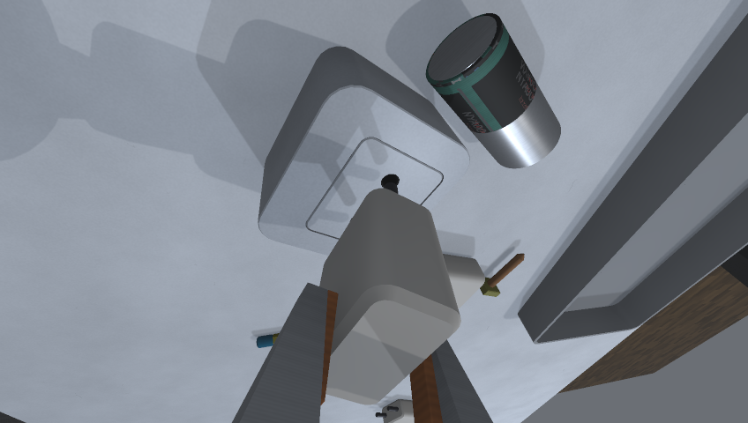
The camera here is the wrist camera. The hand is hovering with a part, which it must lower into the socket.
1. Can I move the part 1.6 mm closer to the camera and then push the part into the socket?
Not yet. That move goes the wrong way. Swing the part's tail end 8 degrees right and 12 degrees farther from the camera, pivoting on its tip. Roll it 4 degrees clockwise, as seen from its tail end. Move the part 1.6 mm farther from the camera. Then slide it straight in.
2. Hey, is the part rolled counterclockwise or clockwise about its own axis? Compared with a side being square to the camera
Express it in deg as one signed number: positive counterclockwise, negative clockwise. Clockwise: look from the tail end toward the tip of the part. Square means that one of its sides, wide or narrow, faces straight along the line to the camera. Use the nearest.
-29
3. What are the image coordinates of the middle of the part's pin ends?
[374, 211]
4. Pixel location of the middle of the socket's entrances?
[373, 202]
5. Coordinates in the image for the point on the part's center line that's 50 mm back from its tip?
[375, 359]
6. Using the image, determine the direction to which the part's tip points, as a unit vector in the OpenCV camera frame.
[0.00, -0.54, 0.84]
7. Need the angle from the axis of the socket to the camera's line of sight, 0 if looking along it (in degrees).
42 degrees
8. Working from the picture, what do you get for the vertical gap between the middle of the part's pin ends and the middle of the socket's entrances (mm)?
5.9 mm
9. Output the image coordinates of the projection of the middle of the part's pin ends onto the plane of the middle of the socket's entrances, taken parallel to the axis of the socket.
[371, 199]
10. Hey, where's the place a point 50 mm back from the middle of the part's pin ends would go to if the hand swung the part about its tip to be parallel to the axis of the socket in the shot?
[421, 377]
